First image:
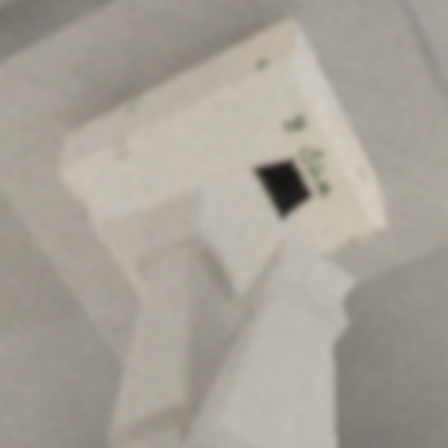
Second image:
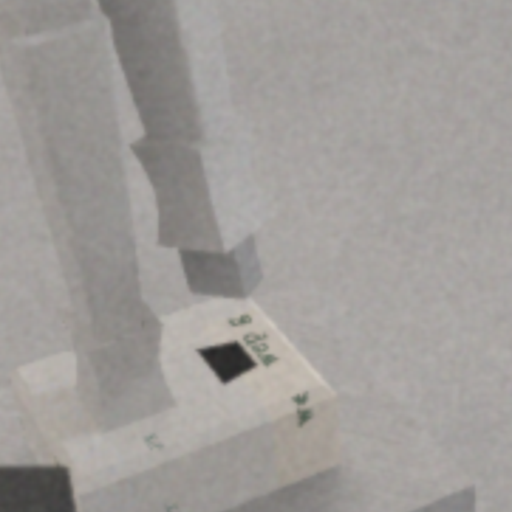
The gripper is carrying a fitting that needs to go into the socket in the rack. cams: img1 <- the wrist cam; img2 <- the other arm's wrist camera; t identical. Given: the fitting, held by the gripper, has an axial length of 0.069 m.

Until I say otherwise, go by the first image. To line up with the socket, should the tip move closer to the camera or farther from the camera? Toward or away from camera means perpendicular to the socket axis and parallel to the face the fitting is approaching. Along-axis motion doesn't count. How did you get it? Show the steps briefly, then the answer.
The first image: tip at x=303, y=266, socket at x=284, y=185
The second image: tip at x=230, y=287, socket at x=228, y=359
Let g be the gap along the axis, d the offset away from the first image's camera, and s the offset to the right in the first image
s ≈ 1.4 mm
In the first image it looks 8.2 mm out along the axis: 0.45 g + 0.89 d - 0.01 s = 8.2
In the second image it looks 7.2 mm out along the axis: 0.79 g - 0.61 d - 0.03 s = 7.2
Solving: g = 11.7 mm, d = 3.3 mm
Final answer: closer
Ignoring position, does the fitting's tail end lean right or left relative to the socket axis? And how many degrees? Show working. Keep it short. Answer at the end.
Tip at x=303, y=266
30 mm back along its center line: x=273, y=392
If it were straight, that would be at x=315, y=440
The difference has a component of 39.3 px left
At about 11.59 px/mm, that's 39.3 / 11.59 = 3.4 mm
Its tail end leans asin(3.4 / 30) = 7° that way, so its tip points right
Final answer: left, 7 deg
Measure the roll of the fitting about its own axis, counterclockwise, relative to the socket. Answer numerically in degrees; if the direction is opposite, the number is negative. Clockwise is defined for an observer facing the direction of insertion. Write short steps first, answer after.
Across its tip, its midline runs from x=275, y=248 to x=330, y=284
Matched to the socket, that would run from x=288, y=237 to x=317, y=295
So it's rolled about 30° counterclockwise
Final answer: 30
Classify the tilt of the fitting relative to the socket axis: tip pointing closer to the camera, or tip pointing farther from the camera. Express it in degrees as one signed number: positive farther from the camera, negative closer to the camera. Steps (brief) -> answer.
If it were straight, the fitting would be seen about 30° from end-on
It's seen about 21° from end-on
Its tail end leans 30 - 21 = 9° closer to the camera, so its tip points farther from the camera
Final answer: 9
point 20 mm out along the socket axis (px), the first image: x=290, y=280
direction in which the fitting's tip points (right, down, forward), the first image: [0.13, -0.51, 0.85]
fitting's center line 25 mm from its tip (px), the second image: x=167, y=39
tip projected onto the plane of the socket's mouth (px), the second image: x=242, y=378
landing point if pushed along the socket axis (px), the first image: x=299, y=213
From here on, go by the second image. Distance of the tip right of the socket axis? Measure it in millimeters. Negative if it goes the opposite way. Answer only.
1.2
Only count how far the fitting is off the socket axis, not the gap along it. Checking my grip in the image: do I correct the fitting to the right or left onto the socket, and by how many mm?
Left, 1.2 mm
